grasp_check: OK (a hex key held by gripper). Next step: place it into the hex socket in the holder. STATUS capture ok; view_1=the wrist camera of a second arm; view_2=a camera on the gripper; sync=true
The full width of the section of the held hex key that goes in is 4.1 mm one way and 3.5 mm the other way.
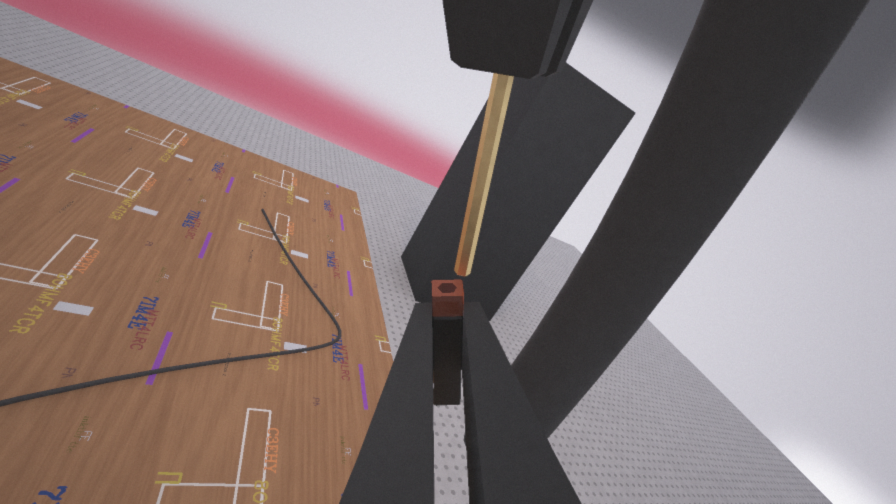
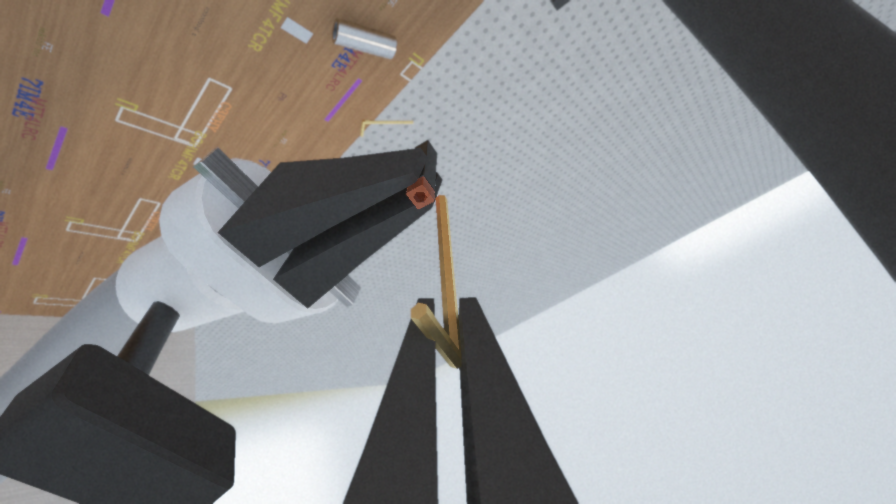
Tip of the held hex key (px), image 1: [462, 272]
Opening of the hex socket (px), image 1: [447, 287]
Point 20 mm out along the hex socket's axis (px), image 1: [448, 209]
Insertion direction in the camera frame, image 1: [-0.01, 0.87, 0.49]
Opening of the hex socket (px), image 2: [420, 197]
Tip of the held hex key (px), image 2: [441, 198]
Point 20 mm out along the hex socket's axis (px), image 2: [415, 232]
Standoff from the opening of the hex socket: 0.4 mm
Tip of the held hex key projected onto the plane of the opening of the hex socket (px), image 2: [441, 197]
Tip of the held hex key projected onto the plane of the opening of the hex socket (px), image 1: [461, 274]
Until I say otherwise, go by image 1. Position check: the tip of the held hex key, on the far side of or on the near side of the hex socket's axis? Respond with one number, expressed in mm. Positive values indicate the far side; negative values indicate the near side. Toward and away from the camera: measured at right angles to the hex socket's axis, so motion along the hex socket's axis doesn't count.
+6.2
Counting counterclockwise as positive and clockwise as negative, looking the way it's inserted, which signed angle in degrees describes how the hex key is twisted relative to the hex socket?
-11°
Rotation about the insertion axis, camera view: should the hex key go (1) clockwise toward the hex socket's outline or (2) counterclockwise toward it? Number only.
2
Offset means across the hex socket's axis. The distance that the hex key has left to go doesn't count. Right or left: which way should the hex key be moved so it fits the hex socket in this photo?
left
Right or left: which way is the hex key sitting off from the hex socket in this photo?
right
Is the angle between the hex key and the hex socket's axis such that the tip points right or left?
Left
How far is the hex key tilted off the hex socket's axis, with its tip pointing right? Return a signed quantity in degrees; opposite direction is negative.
-9
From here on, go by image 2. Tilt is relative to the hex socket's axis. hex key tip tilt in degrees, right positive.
-5
